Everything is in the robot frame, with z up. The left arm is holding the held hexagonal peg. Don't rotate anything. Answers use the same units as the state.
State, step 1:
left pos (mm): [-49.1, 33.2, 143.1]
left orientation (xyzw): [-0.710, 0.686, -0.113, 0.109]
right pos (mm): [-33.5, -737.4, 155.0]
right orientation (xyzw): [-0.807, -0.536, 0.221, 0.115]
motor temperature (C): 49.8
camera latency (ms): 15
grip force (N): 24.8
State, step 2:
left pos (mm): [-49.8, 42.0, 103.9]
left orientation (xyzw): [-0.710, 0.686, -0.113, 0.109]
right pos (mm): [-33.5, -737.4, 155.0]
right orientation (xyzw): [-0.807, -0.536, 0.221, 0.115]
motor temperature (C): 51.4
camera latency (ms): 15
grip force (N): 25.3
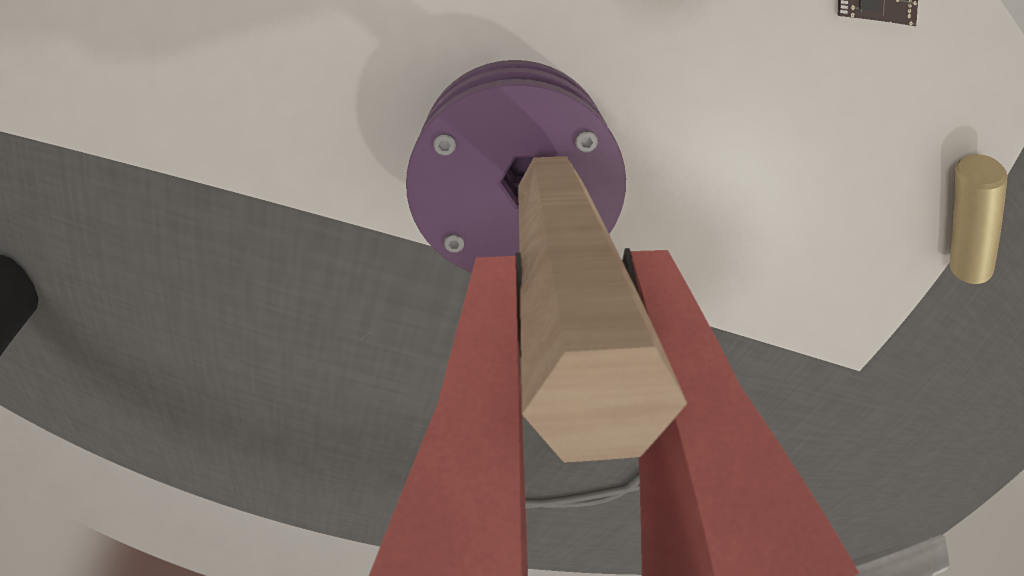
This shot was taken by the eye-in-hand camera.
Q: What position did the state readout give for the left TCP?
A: [-49.8, 42.0, 103.9]
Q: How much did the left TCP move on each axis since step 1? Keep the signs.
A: [-0.7, 8.8, -39.2]
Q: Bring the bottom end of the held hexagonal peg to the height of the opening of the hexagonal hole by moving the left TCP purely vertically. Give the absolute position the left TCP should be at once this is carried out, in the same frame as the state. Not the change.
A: [-49.8, 42.0, 93.4]
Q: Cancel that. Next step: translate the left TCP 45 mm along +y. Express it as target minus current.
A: [0.0, 45.0, 0.0]
